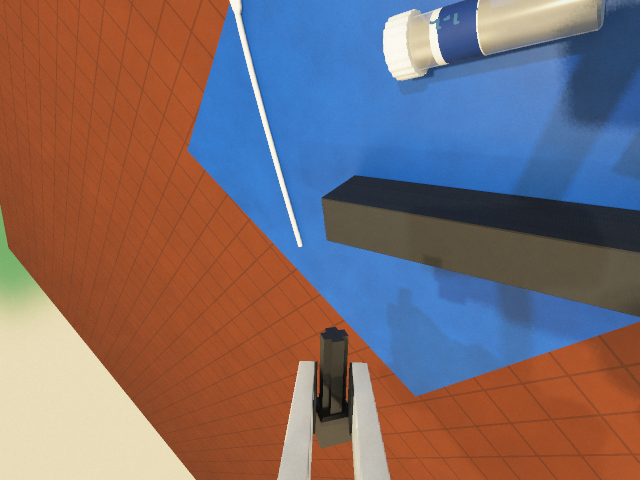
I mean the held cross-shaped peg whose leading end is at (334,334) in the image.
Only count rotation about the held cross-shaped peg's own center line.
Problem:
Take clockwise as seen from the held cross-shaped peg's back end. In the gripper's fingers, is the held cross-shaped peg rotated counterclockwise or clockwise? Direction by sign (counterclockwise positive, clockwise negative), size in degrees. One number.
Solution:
-19

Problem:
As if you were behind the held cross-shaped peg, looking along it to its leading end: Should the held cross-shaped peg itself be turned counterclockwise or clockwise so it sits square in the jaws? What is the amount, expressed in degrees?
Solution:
Counterclockwise, 19°

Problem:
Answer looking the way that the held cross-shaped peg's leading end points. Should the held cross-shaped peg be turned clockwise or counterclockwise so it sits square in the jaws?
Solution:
Counterclockwise

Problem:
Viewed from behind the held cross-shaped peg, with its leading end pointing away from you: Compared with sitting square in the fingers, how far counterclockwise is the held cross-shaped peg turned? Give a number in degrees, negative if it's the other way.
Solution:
-19
